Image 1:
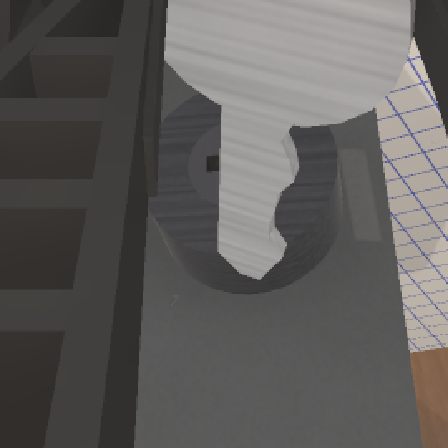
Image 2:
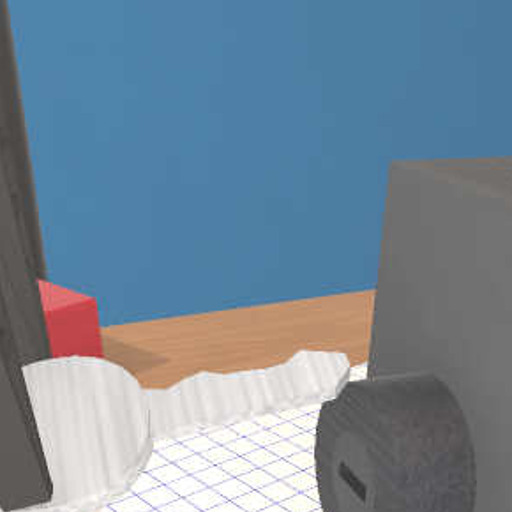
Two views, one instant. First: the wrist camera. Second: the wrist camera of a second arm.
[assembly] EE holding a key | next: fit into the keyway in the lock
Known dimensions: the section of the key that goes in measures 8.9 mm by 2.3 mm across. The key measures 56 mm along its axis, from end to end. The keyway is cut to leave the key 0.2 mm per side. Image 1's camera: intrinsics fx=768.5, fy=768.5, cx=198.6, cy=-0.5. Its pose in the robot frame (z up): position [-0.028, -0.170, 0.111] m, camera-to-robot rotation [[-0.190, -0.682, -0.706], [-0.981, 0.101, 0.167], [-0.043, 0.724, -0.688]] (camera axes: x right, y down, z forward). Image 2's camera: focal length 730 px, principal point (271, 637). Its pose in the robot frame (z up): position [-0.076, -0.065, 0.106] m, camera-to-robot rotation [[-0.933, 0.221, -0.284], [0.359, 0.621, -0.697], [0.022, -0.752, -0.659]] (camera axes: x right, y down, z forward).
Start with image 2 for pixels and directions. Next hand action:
Swing the key's back end 4.8° up in the image and 14.3° towards the camera, pivoting on its tip. Roll it 18.6° counterclockwise, as seen from its back end. Move the key 16 mm down in the image and 6 mm away from the camera. Then push it straight in.
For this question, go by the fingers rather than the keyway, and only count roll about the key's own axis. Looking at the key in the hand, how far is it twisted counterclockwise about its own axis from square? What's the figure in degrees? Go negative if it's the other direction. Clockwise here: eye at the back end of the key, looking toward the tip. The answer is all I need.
-22.1
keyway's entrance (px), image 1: (237, 161)
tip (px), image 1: (252, 269)
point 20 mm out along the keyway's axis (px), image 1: (213, 79)
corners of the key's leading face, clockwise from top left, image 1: (245, 259), (265, 265), (259, 280), (240, 273)
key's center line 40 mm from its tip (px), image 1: (268, 26)
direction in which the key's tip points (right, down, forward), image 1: [0.00, 0.81, 0.58]
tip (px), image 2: (347, 365)
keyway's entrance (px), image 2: (352, 480)
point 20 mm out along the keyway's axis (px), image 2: (230, 502)
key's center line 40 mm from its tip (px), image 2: (71, 432)
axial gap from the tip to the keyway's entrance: 1 mm
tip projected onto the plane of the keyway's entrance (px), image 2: (357, 364)
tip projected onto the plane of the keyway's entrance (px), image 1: (254, 274)
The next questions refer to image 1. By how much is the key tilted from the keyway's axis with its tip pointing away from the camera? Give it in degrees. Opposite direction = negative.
-7.9
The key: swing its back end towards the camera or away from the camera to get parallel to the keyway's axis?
towards
